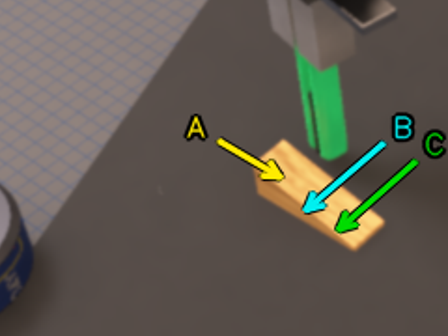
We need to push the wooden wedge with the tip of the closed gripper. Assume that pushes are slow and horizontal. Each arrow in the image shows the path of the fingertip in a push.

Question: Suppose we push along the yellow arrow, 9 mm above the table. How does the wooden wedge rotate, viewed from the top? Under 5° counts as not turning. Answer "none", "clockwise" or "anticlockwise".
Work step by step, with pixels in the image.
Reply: The push goes from (220, 141) to (279, 176).
In the image, it goes mostly right.
The center of mass is at (306, 192).
The push's line passes through the center of mass.
Pushing right, through the center of mass, slides it with almost no turn.
Answer: none
